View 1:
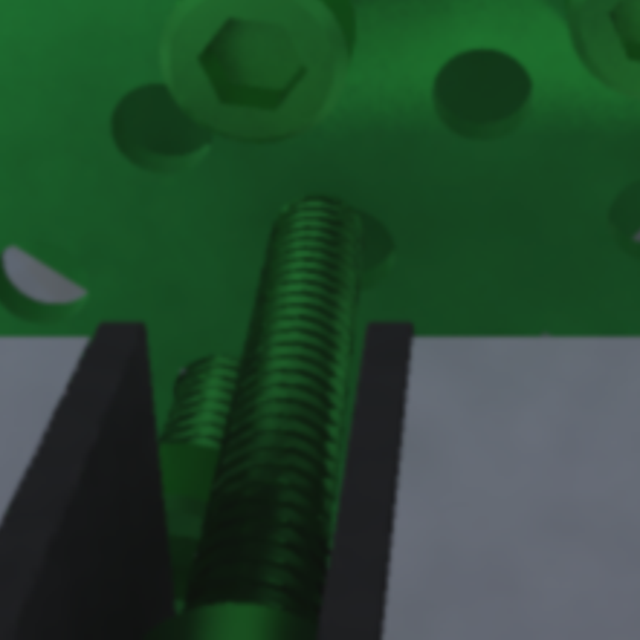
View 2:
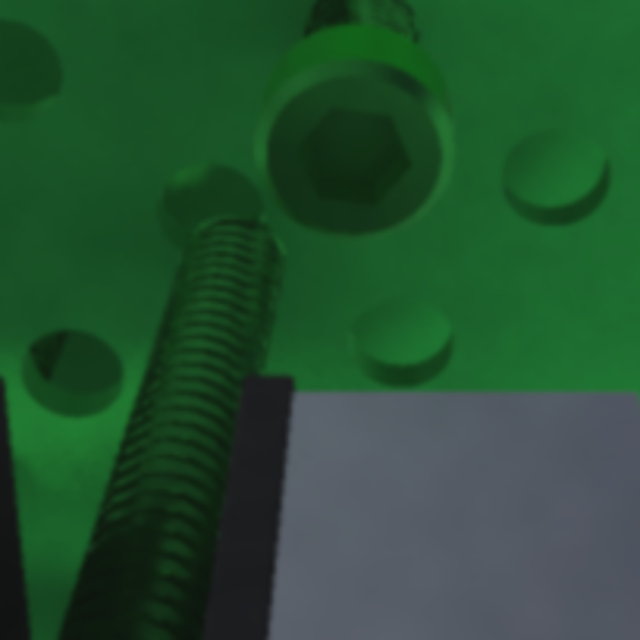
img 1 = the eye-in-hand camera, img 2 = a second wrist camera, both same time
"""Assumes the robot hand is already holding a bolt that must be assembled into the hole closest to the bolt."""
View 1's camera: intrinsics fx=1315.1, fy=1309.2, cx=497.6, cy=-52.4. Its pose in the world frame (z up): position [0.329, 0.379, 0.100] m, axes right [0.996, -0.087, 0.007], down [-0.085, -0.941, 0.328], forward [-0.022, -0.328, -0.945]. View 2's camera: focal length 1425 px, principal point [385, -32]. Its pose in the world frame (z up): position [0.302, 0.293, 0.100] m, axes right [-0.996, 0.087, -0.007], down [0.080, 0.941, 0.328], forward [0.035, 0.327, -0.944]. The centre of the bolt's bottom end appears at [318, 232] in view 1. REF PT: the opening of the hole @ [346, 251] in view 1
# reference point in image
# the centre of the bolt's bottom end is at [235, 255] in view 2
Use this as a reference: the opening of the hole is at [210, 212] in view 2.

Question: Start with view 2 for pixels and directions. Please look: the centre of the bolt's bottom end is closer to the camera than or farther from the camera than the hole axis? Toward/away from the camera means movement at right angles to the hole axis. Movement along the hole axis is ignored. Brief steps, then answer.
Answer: View 2: leading end at [235, 255], hole at [210, 212]
View 1: leading end at [318, 232], hole at [346, 251]
Let g be the gap along the axis, d the offset away from view 2's camera, and s the offset to the right in view 2
s ≈ 2.0 mm
In view 2 it looks 2.1 mm out along the axis: 0.5 g + 0.87 d - 0.02 s = 2.1
In view 1 it looks -0.9 mm out along the axis: 0.54 g - 0.84 d - 0.03 s = -0.9
Solving: g = 1.2 mm, d = 1.8 mm
Answer: farther
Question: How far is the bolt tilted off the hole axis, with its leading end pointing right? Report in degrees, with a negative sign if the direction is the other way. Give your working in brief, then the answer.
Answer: Leading end at [235, 255]
20 mm back along its center line: [175, 486]
If it were straight, that would be at [188, 486]
The difference has a component of 12.8 px left
At about 22.32 px/mm, that's 12.8 / 22.32 = 0.6 mm
Its rear end leans asin(0.6 / 20) = 2° that way, so its leading end points right
Answer: 2
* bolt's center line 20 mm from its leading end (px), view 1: [281, 449]
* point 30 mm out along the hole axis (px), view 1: [275, 629]
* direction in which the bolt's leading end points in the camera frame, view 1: [-0.04, -0.33, 0.94]
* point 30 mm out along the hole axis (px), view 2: [114, 593]
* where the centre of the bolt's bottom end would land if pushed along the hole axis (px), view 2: [238, 244]
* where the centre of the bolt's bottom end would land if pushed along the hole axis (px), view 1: [321, 222]
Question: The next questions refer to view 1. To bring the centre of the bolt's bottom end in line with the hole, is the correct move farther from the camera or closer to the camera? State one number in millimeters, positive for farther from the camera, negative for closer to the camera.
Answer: 1.8
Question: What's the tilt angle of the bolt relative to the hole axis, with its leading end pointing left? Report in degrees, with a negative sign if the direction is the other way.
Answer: 2
